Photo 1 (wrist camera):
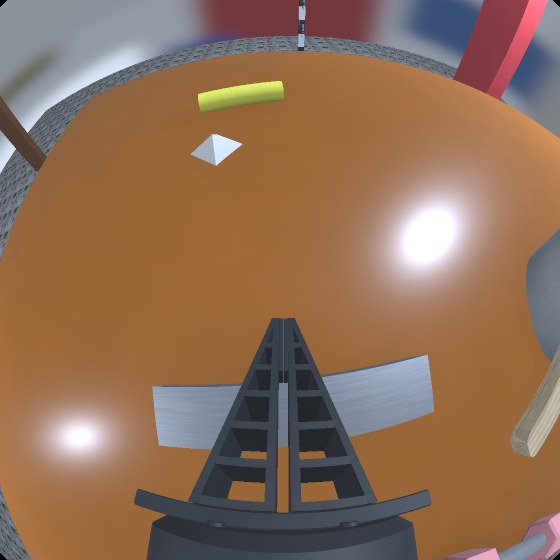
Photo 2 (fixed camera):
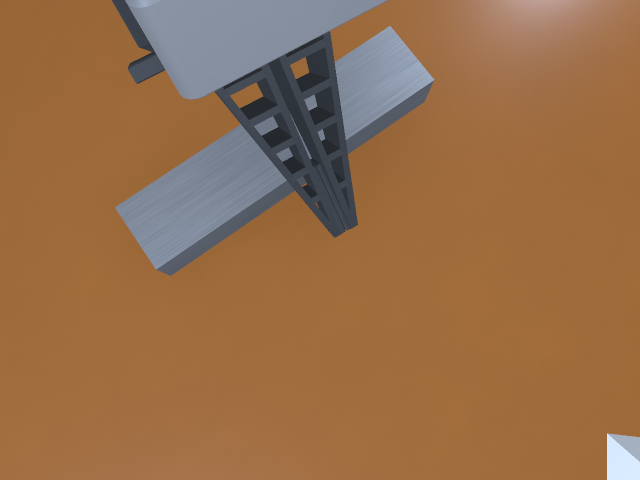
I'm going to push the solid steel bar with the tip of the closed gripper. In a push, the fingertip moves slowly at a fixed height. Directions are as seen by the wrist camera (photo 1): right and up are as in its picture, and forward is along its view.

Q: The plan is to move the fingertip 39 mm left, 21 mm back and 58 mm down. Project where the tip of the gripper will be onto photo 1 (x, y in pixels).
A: (208, 434)

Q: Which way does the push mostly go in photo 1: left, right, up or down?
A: down

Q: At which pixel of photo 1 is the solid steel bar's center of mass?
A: (296, 409)

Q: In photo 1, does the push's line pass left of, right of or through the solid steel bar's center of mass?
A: Left of it

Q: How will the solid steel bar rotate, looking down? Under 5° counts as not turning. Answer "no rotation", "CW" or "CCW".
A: CCW
